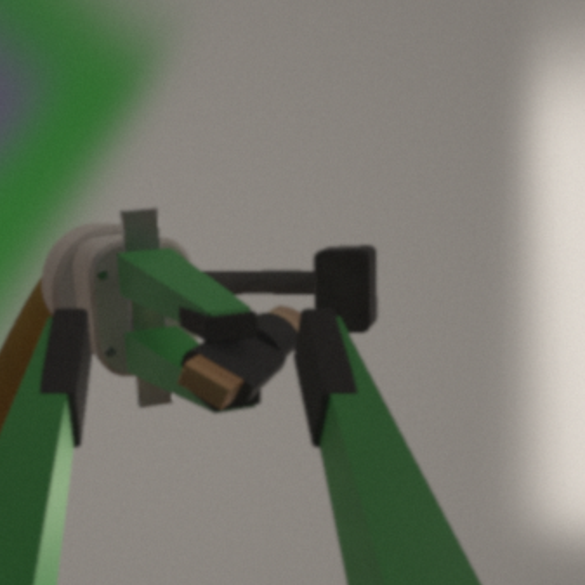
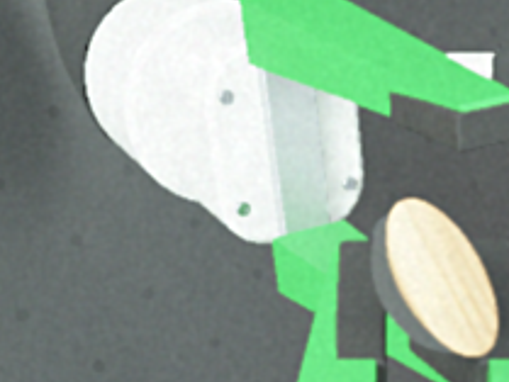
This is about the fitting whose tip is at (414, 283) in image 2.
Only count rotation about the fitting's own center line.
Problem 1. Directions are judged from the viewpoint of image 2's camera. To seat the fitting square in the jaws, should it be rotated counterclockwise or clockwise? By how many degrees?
Clockwise, 29°

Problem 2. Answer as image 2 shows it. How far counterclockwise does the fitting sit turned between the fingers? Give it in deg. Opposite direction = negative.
+29

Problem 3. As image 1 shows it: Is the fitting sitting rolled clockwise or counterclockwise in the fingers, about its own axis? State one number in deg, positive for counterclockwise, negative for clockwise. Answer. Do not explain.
-29
